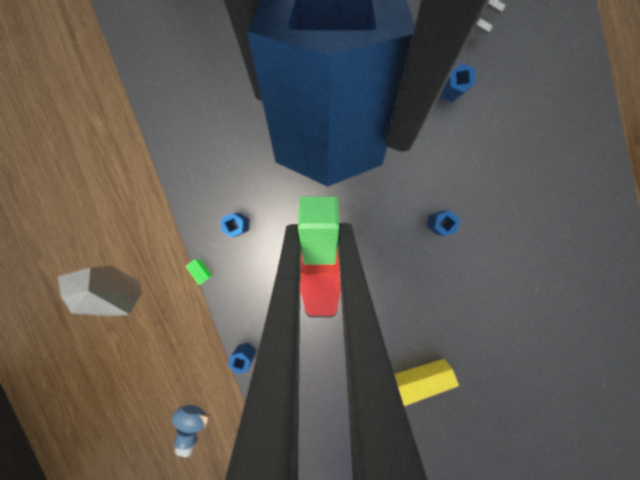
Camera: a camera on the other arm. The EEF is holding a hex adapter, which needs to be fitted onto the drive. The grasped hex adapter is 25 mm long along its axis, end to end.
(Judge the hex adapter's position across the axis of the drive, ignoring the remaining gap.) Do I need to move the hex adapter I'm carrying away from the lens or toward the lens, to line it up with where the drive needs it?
I need to move it toward the lens.
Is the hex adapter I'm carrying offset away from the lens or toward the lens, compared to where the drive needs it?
It's offset away from the lens.
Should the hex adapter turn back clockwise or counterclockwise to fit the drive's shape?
counterclockwise
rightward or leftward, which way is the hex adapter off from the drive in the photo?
rightward
